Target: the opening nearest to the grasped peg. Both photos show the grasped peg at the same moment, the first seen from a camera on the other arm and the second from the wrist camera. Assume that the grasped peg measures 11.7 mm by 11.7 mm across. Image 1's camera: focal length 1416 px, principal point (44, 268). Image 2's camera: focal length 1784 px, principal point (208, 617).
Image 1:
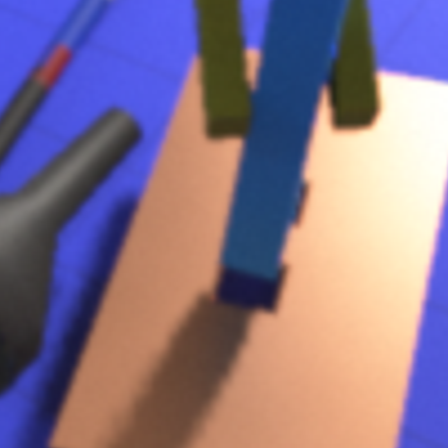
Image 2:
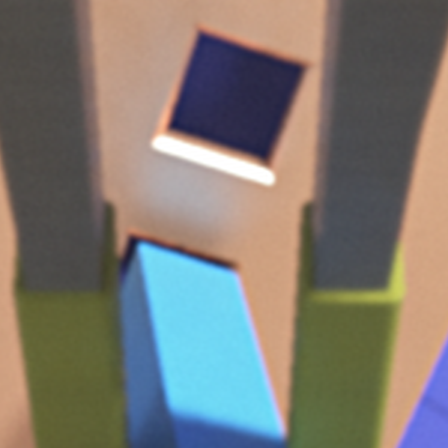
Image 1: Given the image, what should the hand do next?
Tilt the grasped peg's rear end 2.9 degrees left, pivoting on its tip. Shift the grasped peg 2.4 mm to the near side. Then guide it straight in.

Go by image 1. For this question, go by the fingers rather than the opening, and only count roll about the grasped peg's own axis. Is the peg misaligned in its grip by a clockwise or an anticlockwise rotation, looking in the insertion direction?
Clockwise

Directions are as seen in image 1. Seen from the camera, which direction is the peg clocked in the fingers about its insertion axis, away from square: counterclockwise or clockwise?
clockwise

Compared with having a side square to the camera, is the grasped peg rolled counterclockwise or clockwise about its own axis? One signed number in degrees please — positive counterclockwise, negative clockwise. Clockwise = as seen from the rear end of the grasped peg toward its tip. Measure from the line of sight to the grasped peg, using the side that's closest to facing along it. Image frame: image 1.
-4.7

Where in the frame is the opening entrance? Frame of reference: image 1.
(249, 281)

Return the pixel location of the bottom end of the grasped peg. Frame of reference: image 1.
(253, 253)

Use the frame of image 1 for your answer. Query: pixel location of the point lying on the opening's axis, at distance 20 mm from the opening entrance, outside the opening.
(259, 214)

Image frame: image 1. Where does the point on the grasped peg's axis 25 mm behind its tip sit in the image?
(273, 162)

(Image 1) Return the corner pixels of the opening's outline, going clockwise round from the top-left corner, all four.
(225, 252), (286, 265), (274, 312), (210, 298)

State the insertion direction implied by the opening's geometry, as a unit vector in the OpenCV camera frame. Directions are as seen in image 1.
[0.01, 0.65, 0.76]

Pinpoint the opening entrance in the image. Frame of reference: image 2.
(164, 299)

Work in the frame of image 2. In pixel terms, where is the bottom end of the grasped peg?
(170, 303)

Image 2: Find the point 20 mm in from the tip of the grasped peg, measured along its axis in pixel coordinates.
(186, 381)

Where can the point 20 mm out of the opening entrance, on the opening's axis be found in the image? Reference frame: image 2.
(169, 378)

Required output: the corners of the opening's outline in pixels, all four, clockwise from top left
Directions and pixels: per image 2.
(129, 234), (234, 266), (198, 361), (96, 331)

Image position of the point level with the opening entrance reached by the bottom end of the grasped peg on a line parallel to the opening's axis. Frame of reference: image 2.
(168, 280)

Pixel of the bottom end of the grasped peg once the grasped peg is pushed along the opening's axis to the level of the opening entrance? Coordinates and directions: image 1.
(250, 272)

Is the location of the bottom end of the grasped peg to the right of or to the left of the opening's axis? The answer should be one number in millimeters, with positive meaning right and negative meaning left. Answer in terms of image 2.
0.6
